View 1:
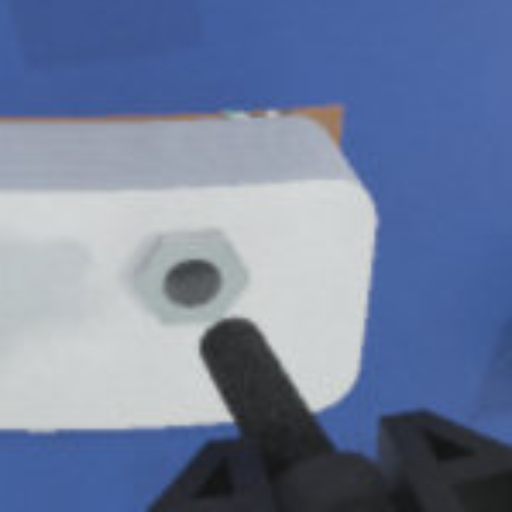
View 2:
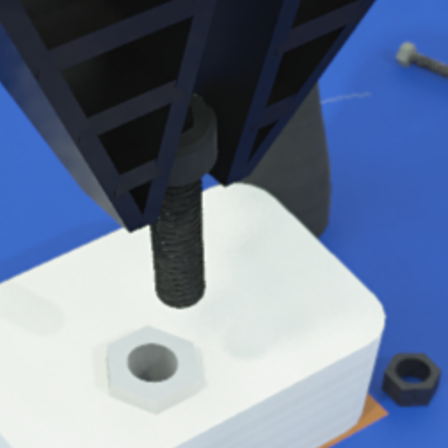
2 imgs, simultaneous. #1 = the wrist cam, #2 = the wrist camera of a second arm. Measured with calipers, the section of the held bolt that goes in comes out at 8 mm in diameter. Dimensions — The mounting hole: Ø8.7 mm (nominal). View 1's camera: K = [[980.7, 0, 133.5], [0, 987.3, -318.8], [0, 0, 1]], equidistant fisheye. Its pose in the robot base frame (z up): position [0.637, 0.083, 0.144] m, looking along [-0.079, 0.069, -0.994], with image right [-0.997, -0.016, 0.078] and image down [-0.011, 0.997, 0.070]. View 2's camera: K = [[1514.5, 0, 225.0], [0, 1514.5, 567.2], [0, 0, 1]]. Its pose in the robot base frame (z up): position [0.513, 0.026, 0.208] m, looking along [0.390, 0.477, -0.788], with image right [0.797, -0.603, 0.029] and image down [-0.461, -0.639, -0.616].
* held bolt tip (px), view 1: (228, 341)
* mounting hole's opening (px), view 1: (192, 283)
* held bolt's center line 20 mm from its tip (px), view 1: (286, 440)
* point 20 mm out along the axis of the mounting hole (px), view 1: (213, 365)
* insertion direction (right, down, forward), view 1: [-0.08, 0.03, 1.00]
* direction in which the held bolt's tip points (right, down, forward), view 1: [-0.22, 0.04, 0.98]
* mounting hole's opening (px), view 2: (152, 362)
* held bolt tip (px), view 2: (180, 289)
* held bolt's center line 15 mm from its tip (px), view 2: (176, 223)
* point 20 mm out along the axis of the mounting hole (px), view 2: (158, 277)
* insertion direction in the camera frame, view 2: [-0.09, 0.55, 0.83]
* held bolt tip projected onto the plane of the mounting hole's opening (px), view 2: (171, 391)
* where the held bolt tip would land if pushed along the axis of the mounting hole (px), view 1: (200, 244)
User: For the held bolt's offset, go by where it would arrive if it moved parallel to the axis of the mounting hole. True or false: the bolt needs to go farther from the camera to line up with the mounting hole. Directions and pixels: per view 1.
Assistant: True
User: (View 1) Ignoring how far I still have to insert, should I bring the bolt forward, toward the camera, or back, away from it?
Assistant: I should bring it back.
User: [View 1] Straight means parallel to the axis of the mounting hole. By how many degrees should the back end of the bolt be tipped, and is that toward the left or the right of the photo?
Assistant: 8°, toward the left.
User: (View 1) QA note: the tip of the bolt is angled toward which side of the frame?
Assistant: Left
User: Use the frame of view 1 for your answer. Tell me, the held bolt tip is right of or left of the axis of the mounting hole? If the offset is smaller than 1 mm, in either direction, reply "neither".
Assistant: right
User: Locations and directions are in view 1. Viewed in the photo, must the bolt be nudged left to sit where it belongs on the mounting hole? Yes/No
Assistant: Yes
